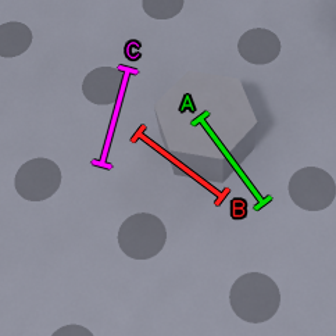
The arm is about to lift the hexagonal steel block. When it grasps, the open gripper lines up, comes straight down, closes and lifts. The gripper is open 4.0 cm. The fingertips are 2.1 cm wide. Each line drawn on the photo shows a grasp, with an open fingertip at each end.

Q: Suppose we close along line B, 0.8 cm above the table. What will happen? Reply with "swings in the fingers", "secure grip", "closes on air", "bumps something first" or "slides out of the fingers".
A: secure grip
